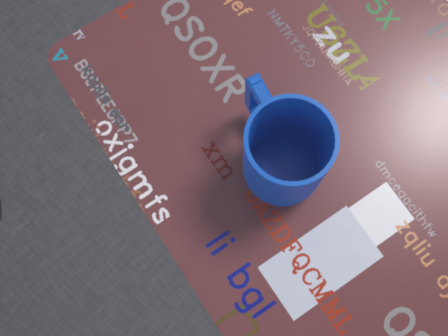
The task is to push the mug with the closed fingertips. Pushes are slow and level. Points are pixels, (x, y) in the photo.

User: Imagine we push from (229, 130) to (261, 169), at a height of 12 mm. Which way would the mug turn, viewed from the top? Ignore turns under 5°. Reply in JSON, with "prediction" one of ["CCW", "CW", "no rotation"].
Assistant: {"prediction": "CCW"}
